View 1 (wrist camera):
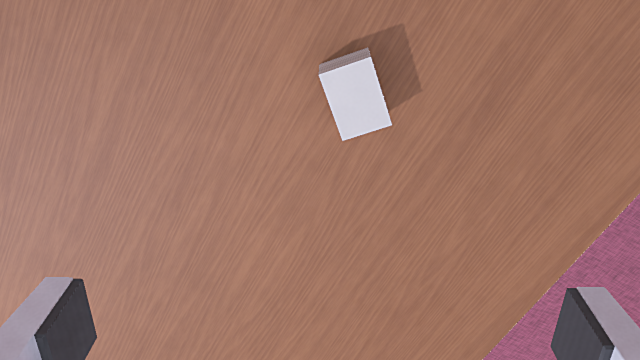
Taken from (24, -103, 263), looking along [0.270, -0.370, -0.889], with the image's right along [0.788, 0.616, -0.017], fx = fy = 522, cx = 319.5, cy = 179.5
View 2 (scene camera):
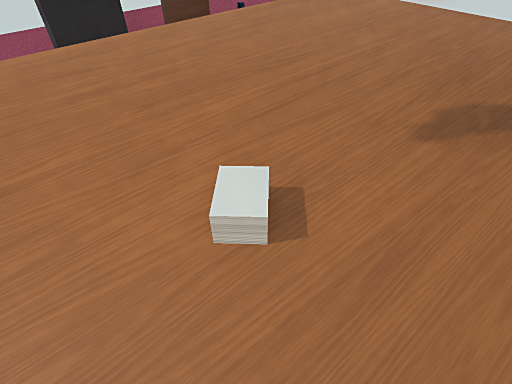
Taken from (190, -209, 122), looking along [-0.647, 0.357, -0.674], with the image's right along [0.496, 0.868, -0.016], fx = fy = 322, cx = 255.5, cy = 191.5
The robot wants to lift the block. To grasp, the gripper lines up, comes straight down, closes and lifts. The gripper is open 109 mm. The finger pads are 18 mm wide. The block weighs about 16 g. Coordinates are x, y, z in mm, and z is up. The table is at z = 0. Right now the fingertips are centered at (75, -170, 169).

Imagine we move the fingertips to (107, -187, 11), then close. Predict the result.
The fingers miss it, and close on air.

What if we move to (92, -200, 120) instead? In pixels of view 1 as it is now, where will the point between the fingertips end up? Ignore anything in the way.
(308, 292)

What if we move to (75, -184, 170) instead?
(285, 354)

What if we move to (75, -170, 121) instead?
(324, 209)

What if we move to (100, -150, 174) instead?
(465, 329)

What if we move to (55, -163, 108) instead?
(288, 141)
